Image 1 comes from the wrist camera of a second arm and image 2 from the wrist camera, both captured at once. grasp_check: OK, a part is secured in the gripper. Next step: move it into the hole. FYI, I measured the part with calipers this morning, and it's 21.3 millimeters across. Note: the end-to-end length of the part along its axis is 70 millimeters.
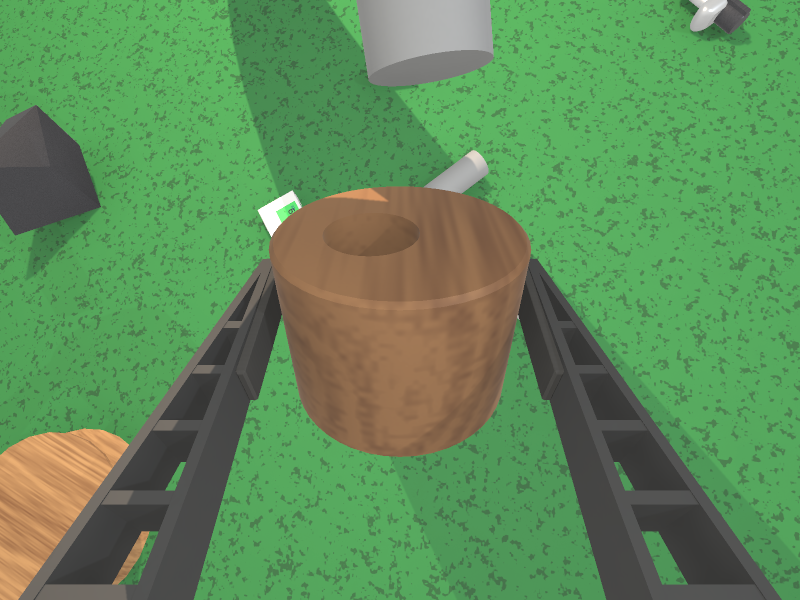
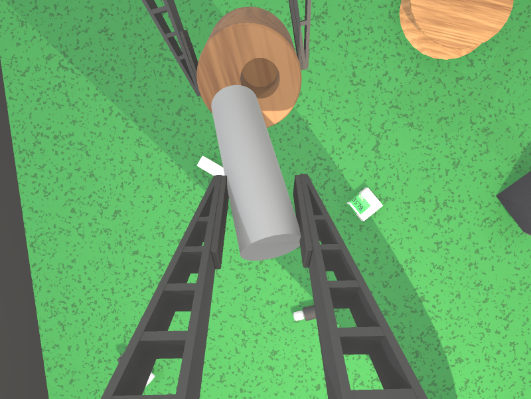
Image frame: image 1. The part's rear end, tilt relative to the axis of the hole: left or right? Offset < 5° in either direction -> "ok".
left
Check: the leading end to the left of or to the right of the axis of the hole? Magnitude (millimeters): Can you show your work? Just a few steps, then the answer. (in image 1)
Leading end at (429, 70), hole at (371, 232)
Gap along the axis ≈ 31.7 mm
Pushed straight in, it lands at (423, 238)
Its miss has a component of 52.2 px right
Scale that way ≈ 4.57 px/mm
Offset = 52.2 / 4.57 = 11.4 mm
Answer: 11.4 mm right
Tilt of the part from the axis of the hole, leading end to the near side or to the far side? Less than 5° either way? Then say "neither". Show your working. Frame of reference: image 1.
If it were straight, the part would be seen about 84° from end-on
It's seen about 101° from end-on
Its rear end leans 101 - 84 = 17° to the far side, so its leading end points to the near side
Answer: near side
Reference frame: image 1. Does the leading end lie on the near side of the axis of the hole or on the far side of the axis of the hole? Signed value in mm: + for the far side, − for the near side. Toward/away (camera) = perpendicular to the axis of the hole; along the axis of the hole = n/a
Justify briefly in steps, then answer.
Image 1: leading end at (429, 70), hole at (371, 232)
Image 2: leading end at (234, 105), hole at (260, 79)
Let g be the gap along the axis, d the offset away from image 1's camera, and s the offset to the right in image 1
s ≈ 11.4 mm
In image 1 it looks 26.9 mm out along the axis: 0.9 g + 0.44 d - 0.03 s = 26.9
In image 2 it looks 10.9 mm out along the axis: 0.34 g + 0.91 d + 0.22 s = 10.9
Solving: g = 31.5 mm, d = -2.6 mm
Answer: -2.6
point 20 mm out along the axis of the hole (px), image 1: (367, 138)
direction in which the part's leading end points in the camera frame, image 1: [0.15, 0.94, 0.30]
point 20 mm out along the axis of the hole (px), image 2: (260, 94)
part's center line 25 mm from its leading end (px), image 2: (245, 146)
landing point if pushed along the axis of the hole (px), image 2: (238, 79)
